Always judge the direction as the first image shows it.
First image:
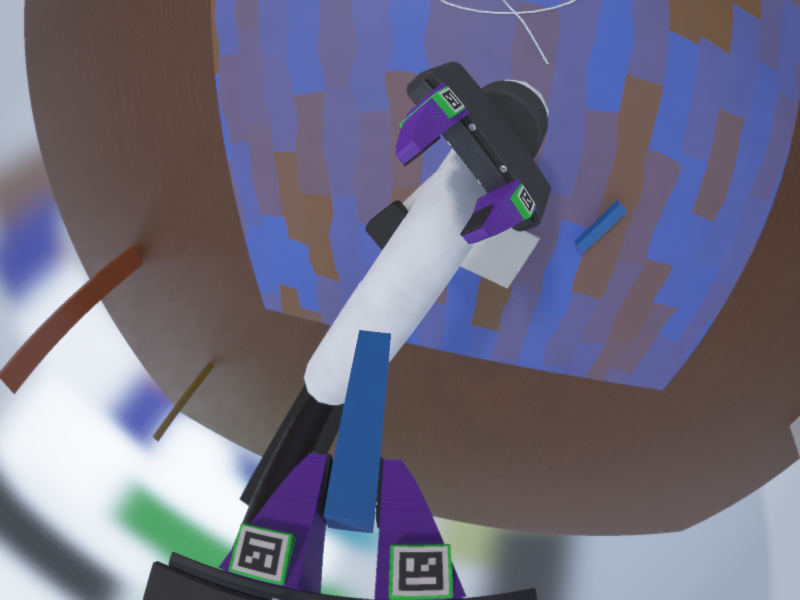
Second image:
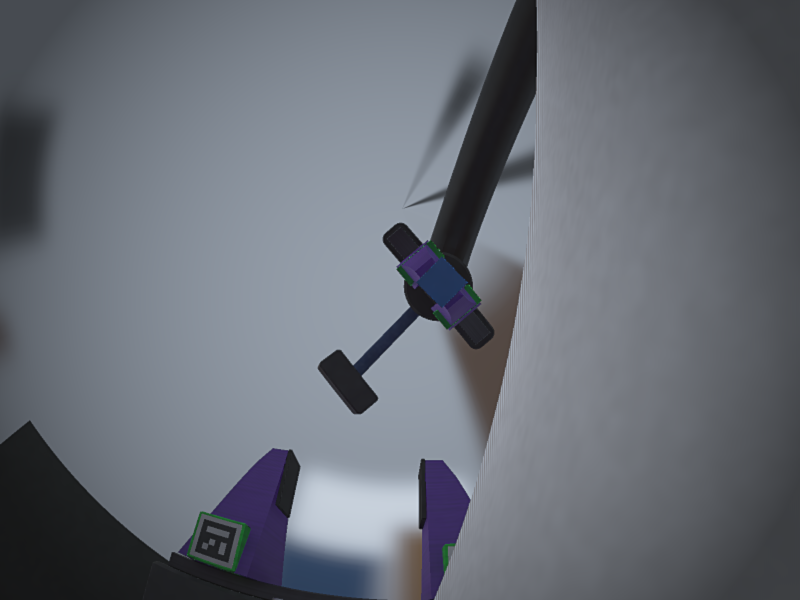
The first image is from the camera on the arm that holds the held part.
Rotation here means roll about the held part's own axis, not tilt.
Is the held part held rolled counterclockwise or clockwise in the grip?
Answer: clockwise
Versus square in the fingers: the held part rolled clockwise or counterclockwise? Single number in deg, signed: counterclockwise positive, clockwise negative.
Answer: -5
